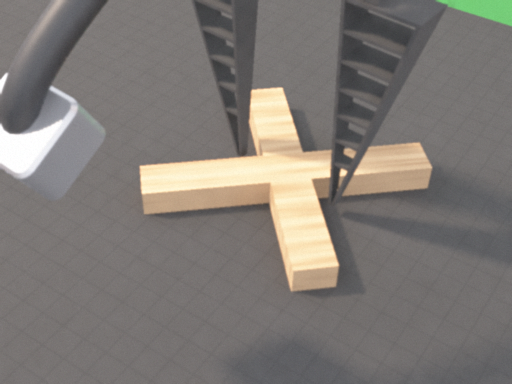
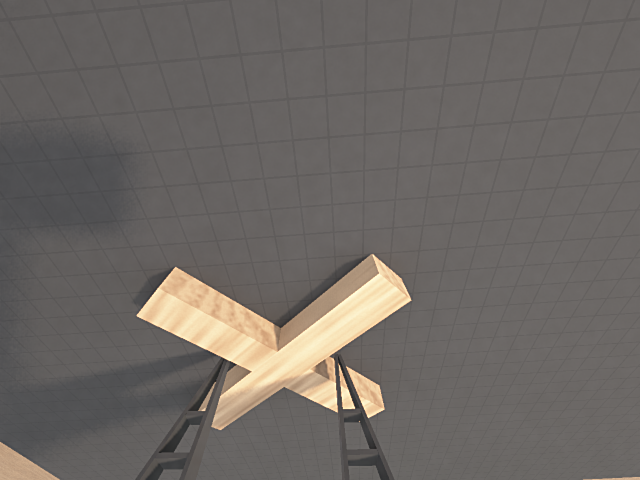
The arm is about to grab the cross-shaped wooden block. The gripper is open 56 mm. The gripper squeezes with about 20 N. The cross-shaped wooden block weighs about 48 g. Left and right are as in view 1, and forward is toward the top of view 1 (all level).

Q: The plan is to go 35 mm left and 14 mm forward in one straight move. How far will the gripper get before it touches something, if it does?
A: About 9 mm
